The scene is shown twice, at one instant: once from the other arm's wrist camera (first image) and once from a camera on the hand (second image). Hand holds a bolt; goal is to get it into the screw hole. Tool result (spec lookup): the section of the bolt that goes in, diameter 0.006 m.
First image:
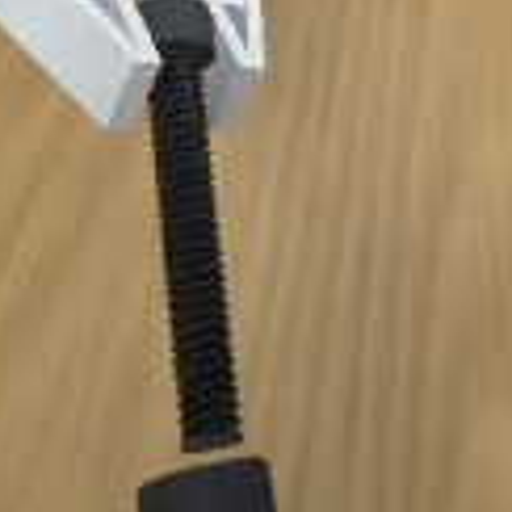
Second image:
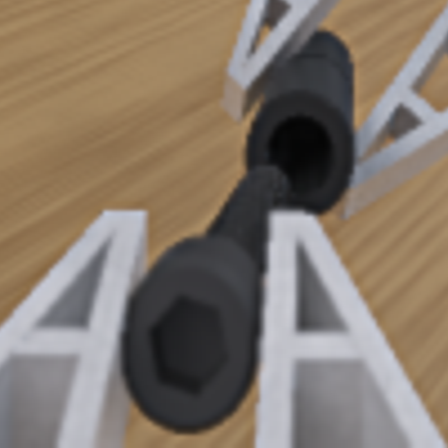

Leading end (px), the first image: (212, 447)
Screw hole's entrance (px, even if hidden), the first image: (201, 472)
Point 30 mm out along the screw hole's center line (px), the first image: (153, 143)
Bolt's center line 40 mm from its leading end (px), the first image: (170, 46)
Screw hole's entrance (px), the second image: (299, 155)
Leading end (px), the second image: (263, 200)
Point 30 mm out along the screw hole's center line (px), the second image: (284, 235)
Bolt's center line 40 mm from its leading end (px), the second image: (199, 324)
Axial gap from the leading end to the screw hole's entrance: 2.3 mm
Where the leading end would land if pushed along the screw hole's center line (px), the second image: (265, 194)
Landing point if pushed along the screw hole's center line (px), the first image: (216, 475)

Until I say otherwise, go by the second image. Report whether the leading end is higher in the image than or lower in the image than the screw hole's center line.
Lower

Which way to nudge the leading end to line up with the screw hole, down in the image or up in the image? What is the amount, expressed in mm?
Up, 3.4 mm

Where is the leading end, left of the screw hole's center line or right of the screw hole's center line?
Left

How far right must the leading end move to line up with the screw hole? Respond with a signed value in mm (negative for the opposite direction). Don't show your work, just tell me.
3.4

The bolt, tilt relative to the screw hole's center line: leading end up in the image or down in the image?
Down

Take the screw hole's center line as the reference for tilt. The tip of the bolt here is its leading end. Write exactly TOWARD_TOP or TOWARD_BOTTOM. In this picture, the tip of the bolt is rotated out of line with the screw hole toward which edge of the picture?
TOWARD_BOTTOM

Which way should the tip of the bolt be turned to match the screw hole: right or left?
Left

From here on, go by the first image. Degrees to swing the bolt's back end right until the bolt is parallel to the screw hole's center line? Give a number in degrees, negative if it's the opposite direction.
-3

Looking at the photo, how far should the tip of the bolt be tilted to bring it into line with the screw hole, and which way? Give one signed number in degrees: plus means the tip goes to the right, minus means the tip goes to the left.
3°
